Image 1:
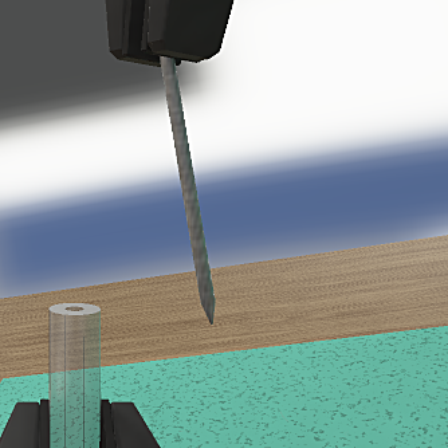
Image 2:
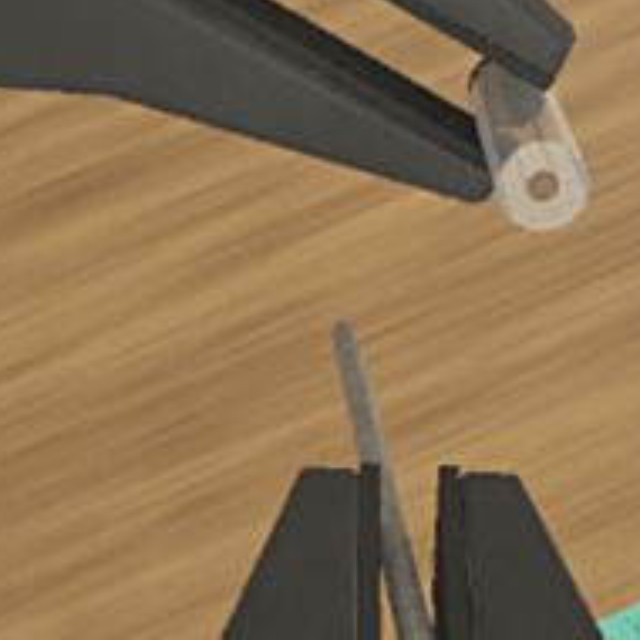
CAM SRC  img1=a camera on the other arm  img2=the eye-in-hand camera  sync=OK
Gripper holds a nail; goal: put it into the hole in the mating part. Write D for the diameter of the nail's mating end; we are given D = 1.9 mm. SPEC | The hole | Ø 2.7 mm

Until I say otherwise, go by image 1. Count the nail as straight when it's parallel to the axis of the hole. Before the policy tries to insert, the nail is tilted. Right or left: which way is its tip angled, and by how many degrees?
Right, 9 degrees

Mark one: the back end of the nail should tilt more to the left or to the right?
right

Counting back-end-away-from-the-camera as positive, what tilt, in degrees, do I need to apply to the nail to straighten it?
2 degrees

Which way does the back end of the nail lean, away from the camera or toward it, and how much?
Toward the camera, 2 degrees.

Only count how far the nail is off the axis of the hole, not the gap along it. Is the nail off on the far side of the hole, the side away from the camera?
No

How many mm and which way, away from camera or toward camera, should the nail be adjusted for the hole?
6.6 mm away from the camera.
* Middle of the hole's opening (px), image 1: (74, 308)
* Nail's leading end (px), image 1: (211, 324)
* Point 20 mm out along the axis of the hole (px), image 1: (74, 168)
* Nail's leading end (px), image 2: (340, 322)
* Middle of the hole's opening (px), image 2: (542, 186)
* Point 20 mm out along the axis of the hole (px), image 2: (585, 307)
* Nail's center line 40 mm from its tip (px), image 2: (400, 574)
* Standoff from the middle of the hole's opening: 0.2 mm
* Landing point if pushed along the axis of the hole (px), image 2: (340, 321)
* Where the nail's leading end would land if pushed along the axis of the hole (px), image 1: (211, 325)

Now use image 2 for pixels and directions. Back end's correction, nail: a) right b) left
b
